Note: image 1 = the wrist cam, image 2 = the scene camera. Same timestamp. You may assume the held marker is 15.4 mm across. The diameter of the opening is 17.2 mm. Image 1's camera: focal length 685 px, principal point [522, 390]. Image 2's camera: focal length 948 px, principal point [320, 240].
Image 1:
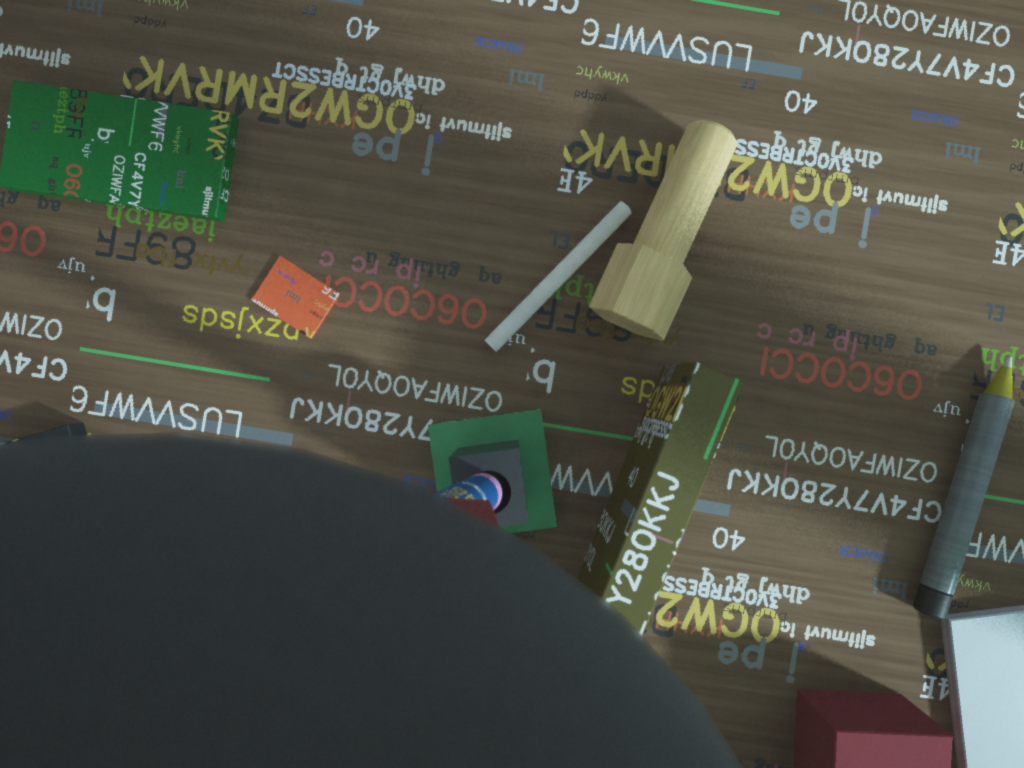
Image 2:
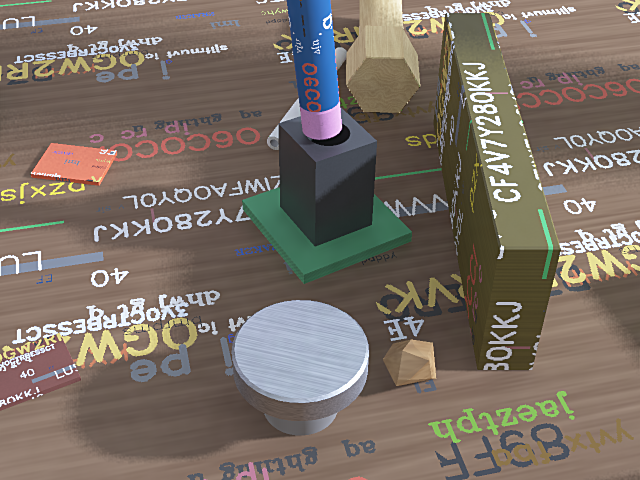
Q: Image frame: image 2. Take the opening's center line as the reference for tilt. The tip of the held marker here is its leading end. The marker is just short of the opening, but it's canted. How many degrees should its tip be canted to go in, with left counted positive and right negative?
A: +6°
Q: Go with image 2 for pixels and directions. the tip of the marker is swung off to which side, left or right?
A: right
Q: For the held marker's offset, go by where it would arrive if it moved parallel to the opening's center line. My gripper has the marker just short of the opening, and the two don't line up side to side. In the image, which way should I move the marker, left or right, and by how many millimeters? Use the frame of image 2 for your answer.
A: Right, 2.3 mm
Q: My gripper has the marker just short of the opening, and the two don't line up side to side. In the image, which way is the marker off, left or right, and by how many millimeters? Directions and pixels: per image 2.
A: Left, 2.3 mm
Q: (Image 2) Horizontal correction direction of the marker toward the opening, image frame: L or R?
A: R
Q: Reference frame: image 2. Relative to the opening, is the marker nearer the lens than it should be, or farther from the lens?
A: Nearer
